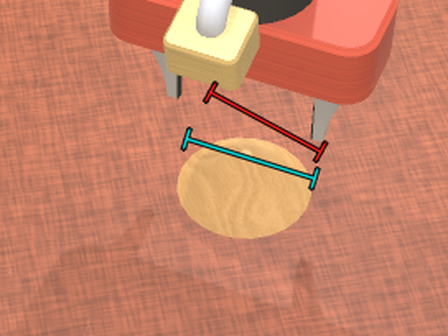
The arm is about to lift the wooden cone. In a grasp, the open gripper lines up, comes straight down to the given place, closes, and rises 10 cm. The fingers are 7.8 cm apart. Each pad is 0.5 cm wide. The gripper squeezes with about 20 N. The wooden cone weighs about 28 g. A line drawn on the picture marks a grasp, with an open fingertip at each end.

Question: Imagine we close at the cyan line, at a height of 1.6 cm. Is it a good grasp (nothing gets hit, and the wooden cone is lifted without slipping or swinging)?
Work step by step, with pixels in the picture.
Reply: Open fingertips: (186, 138) and (314, 178)
Way in: clear.
The fingers overlap it by 0.9 cm from their tips.
They meet a corner or a slope.
That's too steep for friction to hold.
Answer: No
